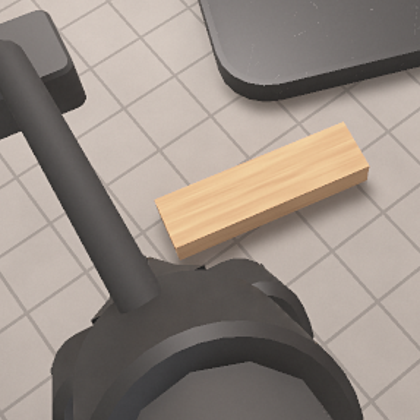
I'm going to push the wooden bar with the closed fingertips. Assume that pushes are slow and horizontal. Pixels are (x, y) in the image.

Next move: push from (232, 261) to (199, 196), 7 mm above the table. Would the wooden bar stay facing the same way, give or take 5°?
No
